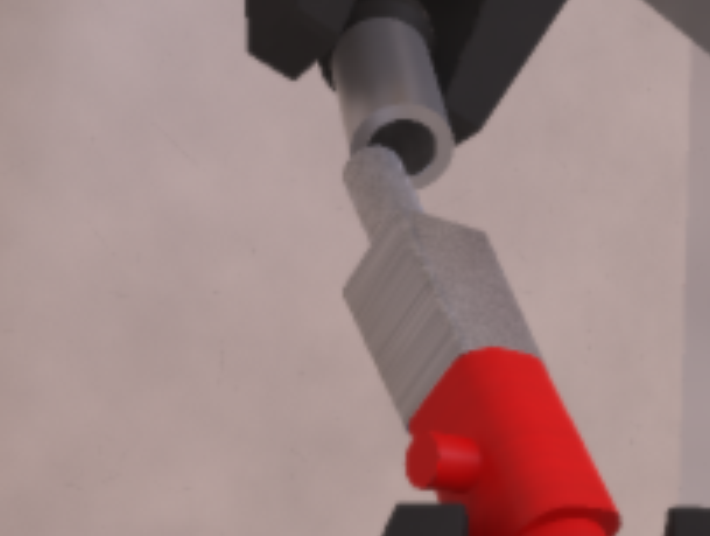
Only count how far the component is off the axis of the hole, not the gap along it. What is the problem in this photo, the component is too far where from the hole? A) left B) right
A

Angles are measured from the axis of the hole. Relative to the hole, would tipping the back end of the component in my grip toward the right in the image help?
No

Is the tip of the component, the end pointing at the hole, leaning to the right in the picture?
No

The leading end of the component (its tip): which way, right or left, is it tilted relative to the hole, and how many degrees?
Left, 8.3°

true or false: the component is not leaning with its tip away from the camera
true

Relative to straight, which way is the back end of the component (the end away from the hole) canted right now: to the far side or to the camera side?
Far side

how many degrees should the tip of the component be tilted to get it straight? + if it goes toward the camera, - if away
-3.5°
